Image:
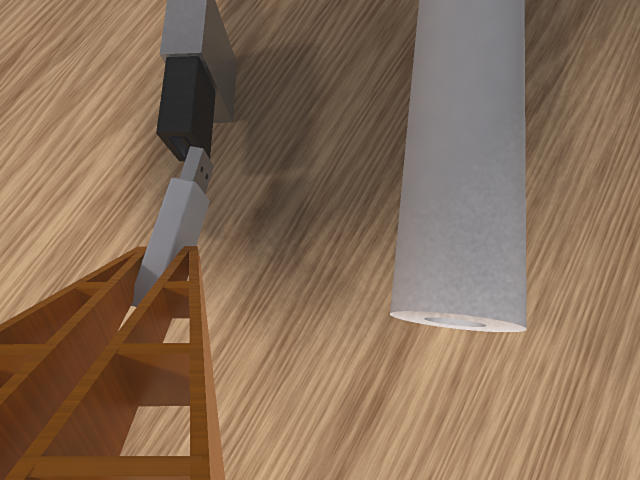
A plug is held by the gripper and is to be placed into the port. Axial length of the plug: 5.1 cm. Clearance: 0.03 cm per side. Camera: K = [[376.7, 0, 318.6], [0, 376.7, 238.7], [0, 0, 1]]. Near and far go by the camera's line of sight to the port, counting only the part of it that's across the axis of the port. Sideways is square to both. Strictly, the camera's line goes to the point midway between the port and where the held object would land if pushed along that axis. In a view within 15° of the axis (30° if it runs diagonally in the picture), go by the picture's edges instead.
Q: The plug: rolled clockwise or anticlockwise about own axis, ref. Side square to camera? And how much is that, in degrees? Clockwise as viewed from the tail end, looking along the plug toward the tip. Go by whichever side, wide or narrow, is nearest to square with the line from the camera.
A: 25 degrees anticlockwise
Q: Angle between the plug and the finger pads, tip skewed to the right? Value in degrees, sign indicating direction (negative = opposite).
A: +12
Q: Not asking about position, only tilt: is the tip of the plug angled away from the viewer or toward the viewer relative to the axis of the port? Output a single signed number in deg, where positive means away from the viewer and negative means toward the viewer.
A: -4
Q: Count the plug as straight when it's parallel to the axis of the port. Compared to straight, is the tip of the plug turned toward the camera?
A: Yes
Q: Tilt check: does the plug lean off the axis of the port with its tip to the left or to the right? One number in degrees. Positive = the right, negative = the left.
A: +11
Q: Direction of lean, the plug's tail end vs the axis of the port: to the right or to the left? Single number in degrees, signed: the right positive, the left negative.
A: -11
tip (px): [202, 156]
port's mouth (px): [184, 147]
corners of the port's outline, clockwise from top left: [169, 137], [185, 136], [199, 156], [184, 157]
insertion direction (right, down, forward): [-0.01, -0.96, 0.29]
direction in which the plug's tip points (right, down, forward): [0.20, -0.94, 0.28]
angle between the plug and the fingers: 43 degrees
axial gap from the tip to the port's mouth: 3 mm
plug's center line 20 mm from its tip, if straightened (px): [197, 213]
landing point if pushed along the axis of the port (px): [203, 147]
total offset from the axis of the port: 6 mm
